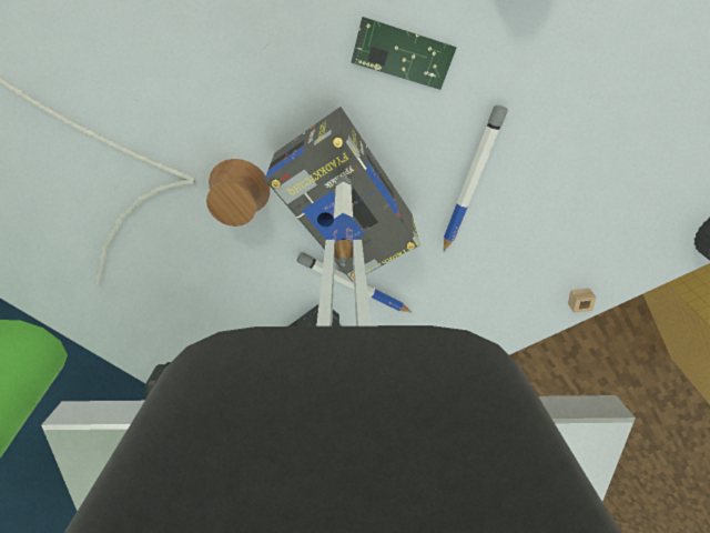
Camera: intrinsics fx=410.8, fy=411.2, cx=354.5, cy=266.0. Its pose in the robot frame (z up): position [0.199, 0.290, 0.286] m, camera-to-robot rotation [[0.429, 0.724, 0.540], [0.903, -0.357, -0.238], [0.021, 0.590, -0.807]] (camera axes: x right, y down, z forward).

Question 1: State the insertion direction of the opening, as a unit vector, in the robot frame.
[0.00, 0.00, -1.00]
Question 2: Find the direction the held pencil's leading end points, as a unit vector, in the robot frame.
[0.18, -0.09, -0.98]
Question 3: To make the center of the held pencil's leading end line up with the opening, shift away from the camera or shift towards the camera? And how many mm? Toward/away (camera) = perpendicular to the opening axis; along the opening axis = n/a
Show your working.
Leading end at (343, 184), opening at (325, 219)
Gap along the axis ≈ 7.4 mm
Pushed straight in, it lands at (343, 178)
Its miss has a component of 41.7 px towards the camera
Scale that way ≈ 1.41 px/mm
Offset = 41.7 / 1.41 = 29.6 mm
Final answer: Away, 29.6 mm
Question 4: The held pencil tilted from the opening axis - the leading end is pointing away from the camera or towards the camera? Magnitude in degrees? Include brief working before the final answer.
Leading end at (343, 184)
50 mm back along its center line: (343, 207)
If it were straight, that would be at (343, 226)
The difference has a component of 17.2 px towards the camera
At about 1.75 px/mm, that's 17.2 / 1.75 = 9.8 mm
Its back end leans asin(9.8 / 50) = 11° that way, so its leading end points away from the camera
Final answer: Away, 11 degrees
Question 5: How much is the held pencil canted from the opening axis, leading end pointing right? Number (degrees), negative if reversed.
0
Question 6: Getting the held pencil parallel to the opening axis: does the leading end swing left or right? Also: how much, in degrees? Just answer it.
0 degrees
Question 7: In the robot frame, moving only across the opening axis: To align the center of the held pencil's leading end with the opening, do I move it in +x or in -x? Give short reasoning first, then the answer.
Move right ≈ -10.5 mm, along [0.49, 0.87, 0.00]
Move away from the camera ≈ 29.7 mm, along [0.87, -0.49, 0.00]
x: -10.5 × 0.49 + 29.7 × 0.87 = 20.7 mm
Final answer: +x
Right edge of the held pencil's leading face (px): (350, 184)
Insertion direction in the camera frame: [-0.02, -0.59, 0.81]
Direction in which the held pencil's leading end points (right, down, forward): [-0.03, -0.42, 0.91]
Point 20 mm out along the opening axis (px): (324, 235)
